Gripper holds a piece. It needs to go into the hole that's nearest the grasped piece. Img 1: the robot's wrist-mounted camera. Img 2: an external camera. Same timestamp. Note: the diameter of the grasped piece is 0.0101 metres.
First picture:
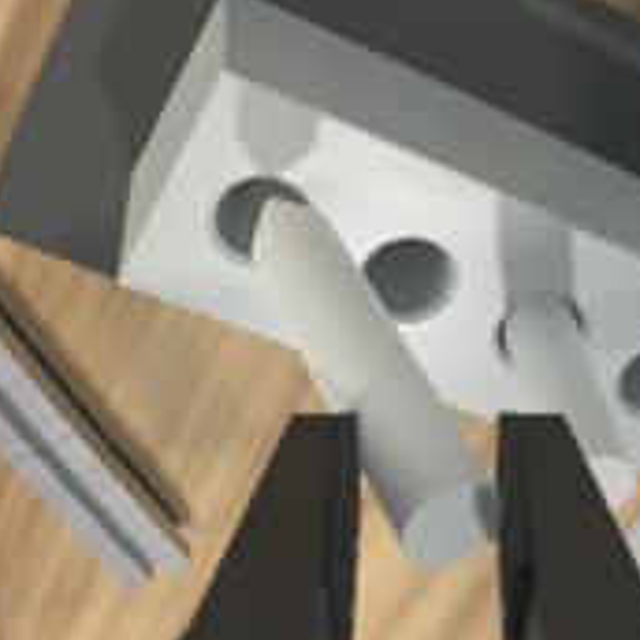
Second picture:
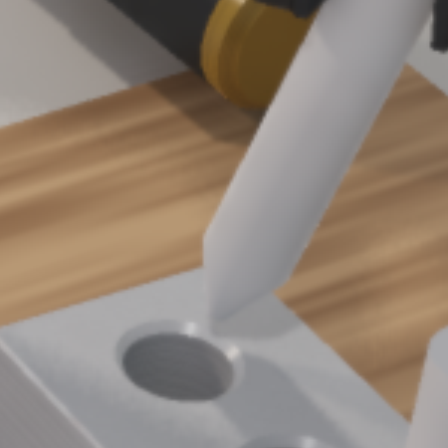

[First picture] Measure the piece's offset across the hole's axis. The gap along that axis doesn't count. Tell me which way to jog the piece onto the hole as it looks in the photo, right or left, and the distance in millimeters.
Left, 1 millimeter
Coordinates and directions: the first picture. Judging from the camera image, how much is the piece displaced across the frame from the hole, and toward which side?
1 mm toward the right
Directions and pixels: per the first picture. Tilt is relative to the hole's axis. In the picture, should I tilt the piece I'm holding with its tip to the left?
No
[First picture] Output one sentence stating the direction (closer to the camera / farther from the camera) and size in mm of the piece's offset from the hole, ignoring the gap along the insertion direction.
The piece is 5 mm closer to the camera.
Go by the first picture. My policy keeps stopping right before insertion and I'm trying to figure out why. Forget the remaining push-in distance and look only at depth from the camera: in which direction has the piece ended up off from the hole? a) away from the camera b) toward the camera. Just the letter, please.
b
